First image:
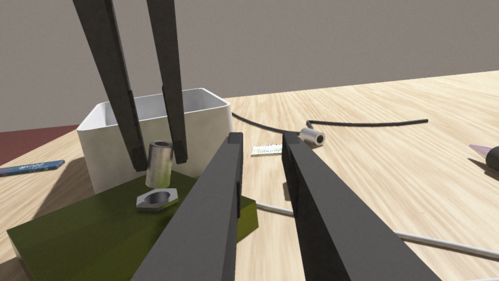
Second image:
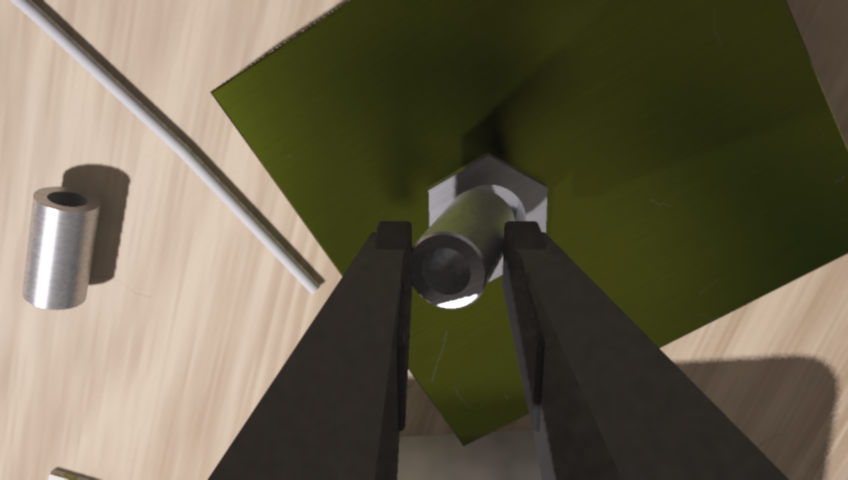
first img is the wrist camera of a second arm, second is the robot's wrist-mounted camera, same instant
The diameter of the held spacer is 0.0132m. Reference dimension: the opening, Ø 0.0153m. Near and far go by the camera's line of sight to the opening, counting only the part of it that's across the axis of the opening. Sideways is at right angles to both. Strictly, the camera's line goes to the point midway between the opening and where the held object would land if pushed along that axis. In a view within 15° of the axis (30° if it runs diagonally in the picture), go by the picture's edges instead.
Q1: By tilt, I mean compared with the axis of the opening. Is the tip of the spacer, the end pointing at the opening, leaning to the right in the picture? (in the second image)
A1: Yes
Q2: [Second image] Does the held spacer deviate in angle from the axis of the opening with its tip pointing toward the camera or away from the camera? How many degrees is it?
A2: Away, 4 degrees
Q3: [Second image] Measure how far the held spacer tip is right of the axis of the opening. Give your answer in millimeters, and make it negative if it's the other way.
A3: -1.5
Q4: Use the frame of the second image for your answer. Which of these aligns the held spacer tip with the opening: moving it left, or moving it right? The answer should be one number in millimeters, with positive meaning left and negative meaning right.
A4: -1.5
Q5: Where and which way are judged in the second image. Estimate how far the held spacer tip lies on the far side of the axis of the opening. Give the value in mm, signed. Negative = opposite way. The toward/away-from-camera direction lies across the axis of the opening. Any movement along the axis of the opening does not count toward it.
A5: -3.5
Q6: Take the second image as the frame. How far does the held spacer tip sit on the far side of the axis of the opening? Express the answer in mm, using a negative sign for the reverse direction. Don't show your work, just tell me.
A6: -3.5
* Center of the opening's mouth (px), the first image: [157, 197]
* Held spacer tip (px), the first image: [157, 183]
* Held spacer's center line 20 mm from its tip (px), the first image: [161, 150]
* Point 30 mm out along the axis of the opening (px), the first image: [146, 149]
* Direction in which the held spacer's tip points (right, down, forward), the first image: [-0.17, 0.95, 0.25]
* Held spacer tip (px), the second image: [480, 223]
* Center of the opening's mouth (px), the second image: [487, 221]
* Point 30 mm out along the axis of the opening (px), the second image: [501, 284]
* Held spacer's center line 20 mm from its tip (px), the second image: [452, 262]
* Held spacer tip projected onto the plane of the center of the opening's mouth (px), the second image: [477, 206]
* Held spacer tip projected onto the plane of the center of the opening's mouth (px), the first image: [160, 198]
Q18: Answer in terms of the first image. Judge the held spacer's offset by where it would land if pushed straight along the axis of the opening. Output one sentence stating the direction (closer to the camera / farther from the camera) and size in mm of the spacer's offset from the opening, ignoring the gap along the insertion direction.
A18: The spacer is 3.3 mm closer to the camera.
